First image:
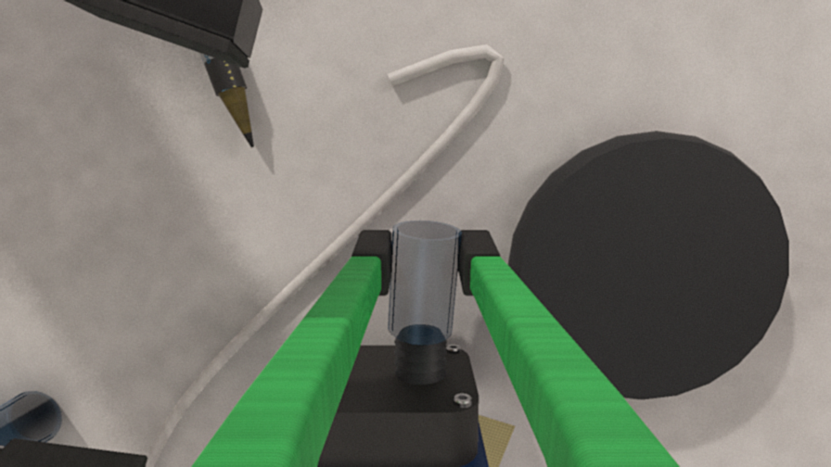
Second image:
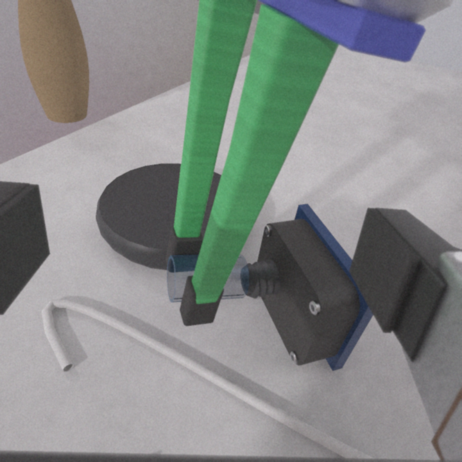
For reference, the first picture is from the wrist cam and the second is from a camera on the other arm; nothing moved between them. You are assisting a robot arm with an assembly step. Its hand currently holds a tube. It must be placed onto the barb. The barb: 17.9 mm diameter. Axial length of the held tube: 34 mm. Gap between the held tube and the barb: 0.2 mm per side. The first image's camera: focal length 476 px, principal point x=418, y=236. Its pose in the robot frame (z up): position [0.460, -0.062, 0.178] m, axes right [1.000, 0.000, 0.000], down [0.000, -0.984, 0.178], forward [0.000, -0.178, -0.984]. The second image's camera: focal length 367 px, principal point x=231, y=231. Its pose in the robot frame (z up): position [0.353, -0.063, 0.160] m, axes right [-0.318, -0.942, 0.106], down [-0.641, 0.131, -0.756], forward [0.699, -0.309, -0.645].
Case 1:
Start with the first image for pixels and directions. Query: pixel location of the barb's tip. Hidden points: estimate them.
x=420, y=331

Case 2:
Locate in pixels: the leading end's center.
x=419, y=328

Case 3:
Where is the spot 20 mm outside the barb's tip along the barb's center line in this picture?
x=420, y=274

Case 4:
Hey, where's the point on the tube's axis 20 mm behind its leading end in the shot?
x=424, y=271

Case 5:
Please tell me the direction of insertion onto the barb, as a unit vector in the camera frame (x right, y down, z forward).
[0.00, 0.98, 0.18]

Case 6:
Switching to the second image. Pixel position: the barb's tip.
x=245, y=281

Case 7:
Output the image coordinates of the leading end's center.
x=241, y=276

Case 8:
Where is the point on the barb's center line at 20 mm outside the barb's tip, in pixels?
x=206, y=289

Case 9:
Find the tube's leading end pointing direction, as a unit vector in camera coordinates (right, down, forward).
[0.94, 0.01, 0.34]

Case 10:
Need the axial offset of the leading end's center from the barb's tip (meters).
0.0031

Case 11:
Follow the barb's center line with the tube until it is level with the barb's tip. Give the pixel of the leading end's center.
x=247, y=275

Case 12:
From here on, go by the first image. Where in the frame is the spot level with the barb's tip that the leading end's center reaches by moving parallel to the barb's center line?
x=419, y=337

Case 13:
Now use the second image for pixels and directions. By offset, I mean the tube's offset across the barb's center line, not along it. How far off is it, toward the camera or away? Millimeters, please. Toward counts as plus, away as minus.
+4.3 mm

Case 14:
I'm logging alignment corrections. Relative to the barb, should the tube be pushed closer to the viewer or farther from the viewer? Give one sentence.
It should be pushed farther from the viewer.

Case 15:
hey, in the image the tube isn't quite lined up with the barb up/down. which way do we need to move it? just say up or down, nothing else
down

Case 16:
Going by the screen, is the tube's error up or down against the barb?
The error is up on the screen.

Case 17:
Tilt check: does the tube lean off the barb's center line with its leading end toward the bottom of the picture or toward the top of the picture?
down

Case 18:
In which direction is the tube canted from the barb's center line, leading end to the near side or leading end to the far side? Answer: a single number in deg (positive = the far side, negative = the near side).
3.2

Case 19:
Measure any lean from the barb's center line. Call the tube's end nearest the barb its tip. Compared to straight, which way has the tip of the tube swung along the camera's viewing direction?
Away from the camera

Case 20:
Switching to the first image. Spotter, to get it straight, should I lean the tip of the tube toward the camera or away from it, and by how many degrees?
Toward the camera, 7.1°

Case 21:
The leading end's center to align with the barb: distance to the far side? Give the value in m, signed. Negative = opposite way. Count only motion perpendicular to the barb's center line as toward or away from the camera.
0.0053

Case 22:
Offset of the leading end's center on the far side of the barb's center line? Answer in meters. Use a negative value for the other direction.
-0.0053
